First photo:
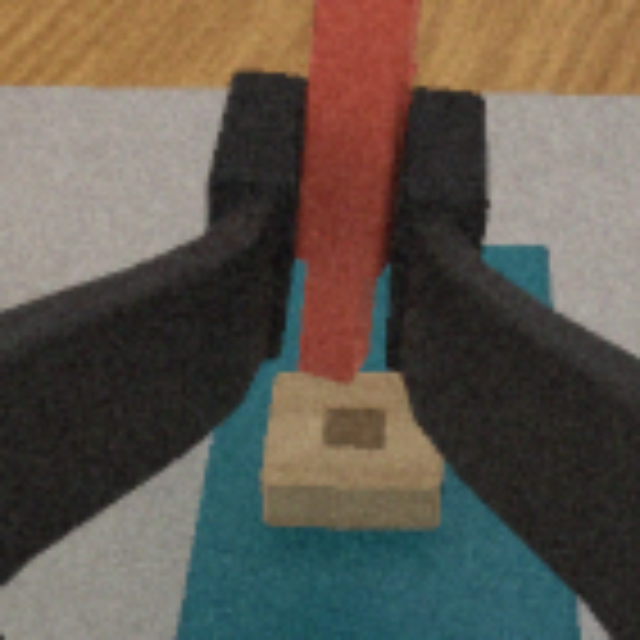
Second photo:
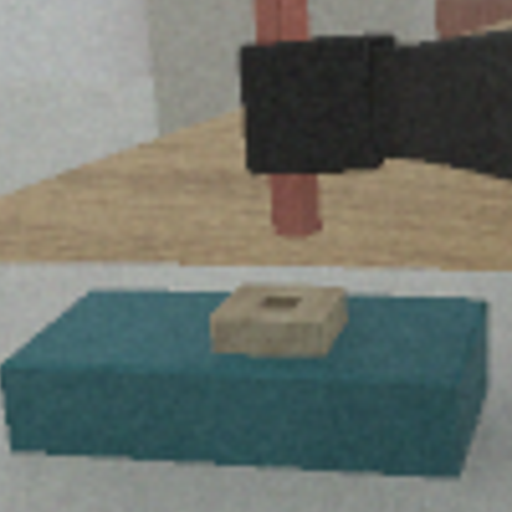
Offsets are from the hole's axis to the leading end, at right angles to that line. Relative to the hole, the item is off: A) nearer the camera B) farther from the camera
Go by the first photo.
A
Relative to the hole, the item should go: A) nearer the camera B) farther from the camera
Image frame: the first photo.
B
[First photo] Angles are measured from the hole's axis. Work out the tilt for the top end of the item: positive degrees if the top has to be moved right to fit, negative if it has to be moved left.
-6°
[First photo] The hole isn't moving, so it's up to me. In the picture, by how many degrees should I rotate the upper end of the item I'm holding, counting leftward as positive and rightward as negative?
6°
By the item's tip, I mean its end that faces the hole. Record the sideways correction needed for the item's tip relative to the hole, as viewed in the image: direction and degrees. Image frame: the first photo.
Right, 6°
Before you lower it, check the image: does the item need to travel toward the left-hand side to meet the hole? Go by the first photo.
No
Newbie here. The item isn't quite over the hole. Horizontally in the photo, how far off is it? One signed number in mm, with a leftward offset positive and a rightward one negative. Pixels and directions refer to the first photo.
+1.8 mm
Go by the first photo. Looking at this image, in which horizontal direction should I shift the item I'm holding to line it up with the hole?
To the right.
